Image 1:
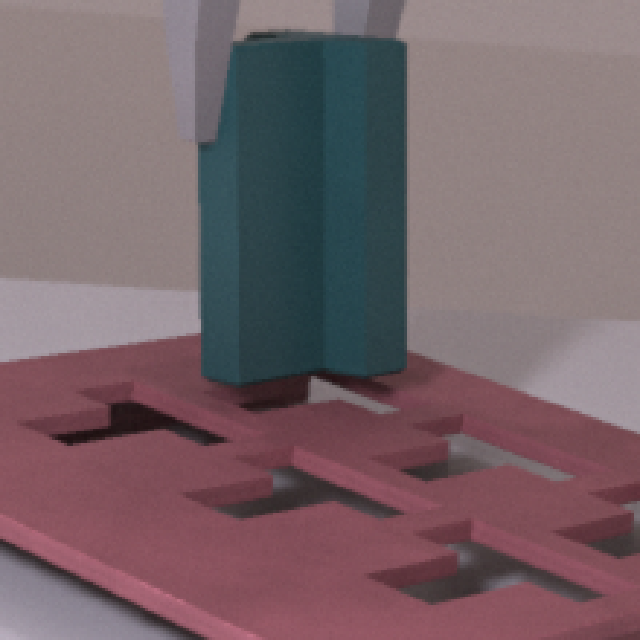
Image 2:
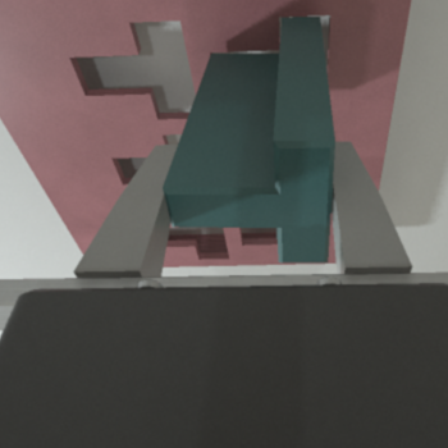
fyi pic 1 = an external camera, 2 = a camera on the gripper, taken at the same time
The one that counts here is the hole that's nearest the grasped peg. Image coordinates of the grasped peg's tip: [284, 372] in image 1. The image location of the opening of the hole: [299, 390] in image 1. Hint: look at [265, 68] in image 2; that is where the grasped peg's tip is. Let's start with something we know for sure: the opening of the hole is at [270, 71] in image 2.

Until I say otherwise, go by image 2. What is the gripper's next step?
Tilt the grasped peg's back end 7 degrees further from the camera, pivoting on its tip. Move the grasped peg 2 mm to the right and 4 mm further from the camera. Then push it straight in.
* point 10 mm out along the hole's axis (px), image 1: [303, 349]
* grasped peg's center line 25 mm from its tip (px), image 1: [283, 269]
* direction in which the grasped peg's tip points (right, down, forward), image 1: [0.01, 0.98, 0.19]
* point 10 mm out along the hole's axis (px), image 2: [270, 85]
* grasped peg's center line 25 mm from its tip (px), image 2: [261, 100]
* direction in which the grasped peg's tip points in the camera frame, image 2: [0.03, -0.60, 0.80]
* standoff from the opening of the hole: 4 mm
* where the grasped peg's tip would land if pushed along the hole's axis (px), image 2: [265, 63]
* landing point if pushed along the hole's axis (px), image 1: [283, 386]
